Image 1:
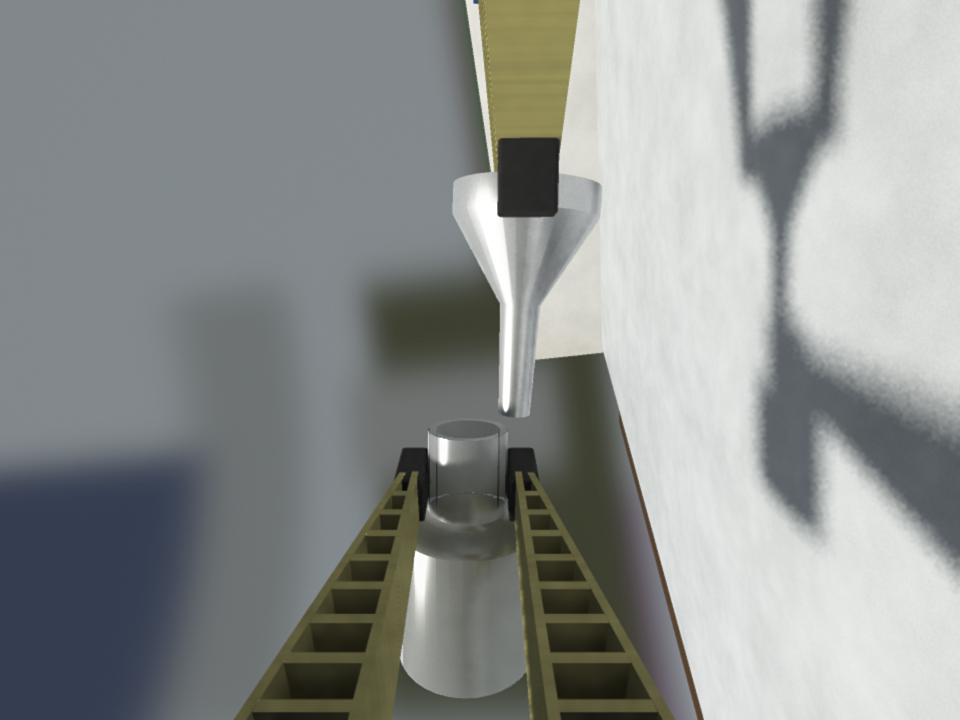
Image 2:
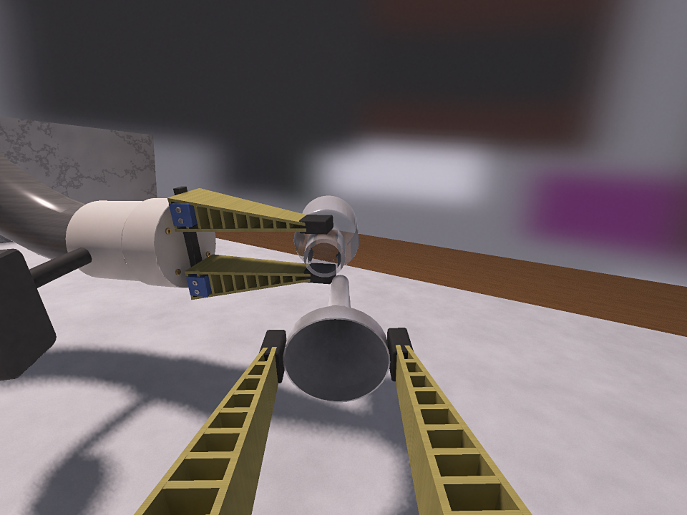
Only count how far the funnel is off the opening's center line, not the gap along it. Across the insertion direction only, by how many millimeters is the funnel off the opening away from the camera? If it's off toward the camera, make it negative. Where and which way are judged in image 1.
+11 mm
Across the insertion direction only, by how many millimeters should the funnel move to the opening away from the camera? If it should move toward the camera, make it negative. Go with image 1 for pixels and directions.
-11 mm
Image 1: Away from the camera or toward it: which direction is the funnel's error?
Away from the camera.
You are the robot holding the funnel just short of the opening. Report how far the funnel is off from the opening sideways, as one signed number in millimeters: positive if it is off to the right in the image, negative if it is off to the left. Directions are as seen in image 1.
+17 mm
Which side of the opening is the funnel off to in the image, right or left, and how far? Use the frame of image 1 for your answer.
Right, 17 mm
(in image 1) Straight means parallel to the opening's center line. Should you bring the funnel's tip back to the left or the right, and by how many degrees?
The right, 2°
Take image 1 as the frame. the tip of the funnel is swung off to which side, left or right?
left
